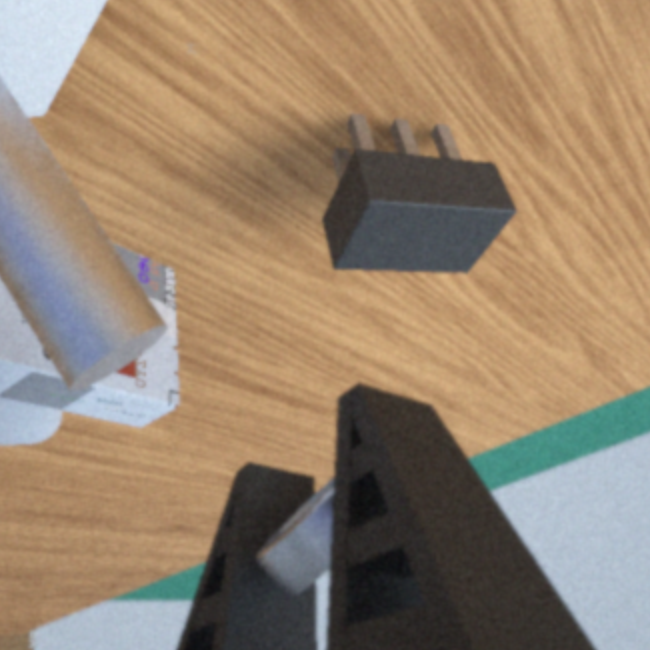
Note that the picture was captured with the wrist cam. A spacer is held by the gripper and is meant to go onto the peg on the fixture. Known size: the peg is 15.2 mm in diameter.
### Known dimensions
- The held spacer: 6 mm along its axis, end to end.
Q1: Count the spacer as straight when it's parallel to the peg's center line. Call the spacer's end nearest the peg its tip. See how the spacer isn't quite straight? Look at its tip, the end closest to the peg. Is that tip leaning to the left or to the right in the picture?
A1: Left

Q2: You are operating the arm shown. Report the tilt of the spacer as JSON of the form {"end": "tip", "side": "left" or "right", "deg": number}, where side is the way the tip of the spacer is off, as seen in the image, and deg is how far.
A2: {"end": "tip", "side": "left", "deg": 4}

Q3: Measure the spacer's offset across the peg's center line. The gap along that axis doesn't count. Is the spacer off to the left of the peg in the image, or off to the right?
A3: It's off to the right.

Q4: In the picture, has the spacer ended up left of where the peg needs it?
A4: No

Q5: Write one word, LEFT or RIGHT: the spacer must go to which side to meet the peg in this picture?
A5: LEFT

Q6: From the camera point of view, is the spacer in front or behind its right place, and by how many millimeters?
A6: In front, 6.1 mm

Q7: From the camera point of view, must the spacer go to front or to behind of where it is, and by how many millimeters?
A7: To behind, 6.1 mm

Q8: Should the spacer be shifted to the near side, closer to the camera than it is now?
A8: No

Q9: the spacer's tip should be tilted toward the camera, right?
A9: yes

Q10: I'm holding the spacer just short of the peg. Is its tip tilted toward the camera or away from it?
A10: Away from the camera.
